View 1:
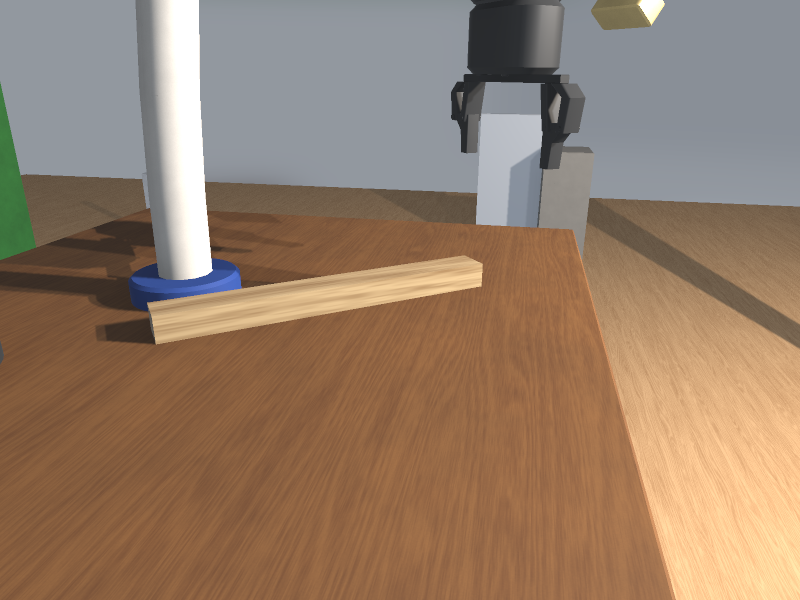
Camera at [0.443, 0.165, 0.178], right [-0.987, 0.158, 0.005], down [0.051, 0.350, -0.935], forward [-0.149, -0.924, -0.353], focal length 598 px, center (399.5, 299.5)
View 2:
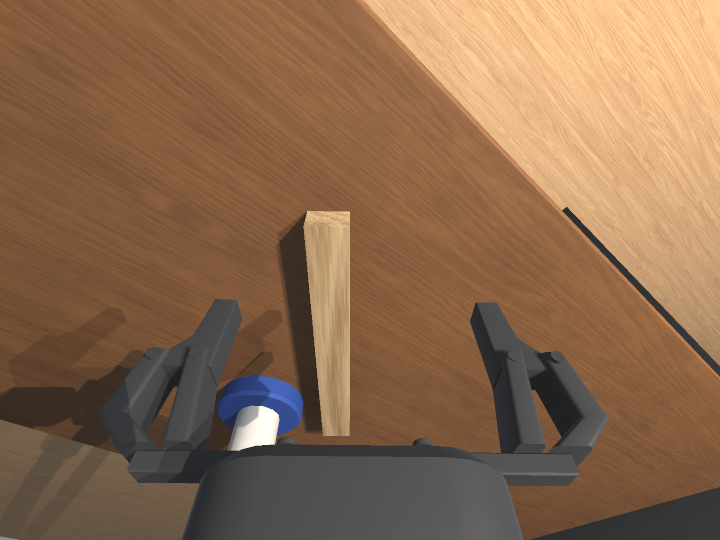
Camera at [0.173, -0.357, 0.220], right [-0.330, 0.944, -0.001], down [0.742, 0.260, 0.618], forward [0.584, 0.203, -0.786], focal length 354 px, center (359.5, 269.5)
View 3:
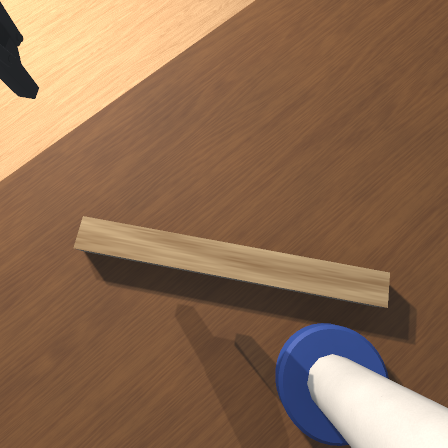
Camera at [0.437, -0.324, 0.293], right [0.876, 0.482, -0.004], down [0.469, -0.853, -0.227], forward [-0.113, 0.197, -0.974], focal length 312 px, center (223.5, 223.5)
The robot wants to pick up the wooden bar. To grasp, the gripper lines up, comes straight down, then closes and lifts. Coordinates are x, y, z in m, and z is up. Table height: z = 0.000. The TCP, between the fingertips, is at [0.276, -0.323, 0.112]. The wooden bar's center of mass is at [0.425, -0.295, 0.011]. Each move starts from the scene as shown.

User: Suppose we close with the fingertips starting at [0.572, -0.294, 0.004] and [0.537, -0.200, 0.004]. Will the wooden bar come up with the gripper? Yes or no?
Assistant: Yes

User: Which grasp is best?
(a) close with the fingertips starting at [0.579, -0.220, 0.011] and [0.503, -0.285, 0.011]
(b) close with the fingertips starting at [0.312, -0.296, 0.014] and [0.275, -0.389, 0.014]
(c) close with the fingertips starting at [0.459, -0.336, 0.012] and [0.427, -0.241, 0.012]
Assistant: (c)

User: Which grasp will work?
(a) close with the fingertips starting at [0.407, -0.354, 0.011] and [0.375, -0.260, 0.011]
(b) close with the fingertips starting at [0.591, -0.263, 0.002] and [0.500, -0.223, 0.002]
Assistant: (a)

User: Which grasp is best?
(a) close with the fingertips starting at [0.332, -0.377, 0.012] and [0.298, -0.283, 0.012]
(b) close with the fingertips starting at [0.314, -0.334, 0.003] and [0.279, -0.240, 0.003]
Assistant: (a)

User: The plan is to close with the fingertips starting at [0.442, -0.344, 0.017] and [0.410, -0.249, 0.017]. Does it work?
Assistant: Yes.

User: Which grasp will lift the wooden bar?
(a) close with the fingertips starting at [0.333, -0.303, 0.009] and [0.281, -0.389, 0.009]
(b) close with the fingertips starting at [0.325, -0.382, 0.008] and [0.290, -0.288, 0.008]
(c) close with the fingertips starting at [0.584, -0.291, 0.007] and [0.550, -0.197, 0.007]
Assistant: (b)

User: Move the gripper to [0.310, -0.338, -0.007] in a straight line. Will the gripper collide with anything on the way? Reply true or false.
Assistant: true

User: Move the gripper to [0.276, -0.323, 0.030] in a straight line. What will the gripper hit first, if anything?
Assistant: Nothing
